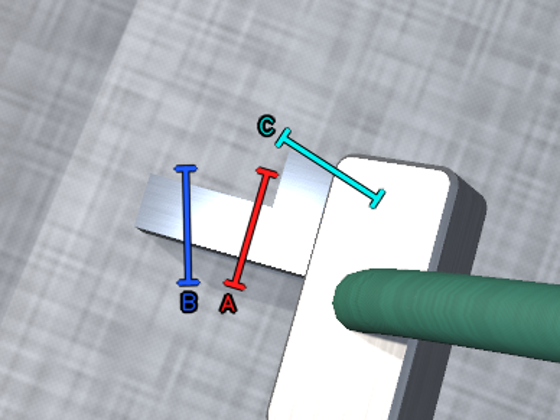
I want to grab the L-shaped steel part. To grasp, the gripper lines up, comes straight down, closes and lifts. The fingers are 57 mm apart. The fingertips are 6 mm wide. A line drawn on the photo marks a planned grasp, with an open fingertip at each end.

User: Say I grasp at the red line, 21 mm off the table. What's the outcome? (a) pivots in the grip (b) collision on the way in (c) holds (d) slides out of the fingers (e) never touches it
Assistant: c
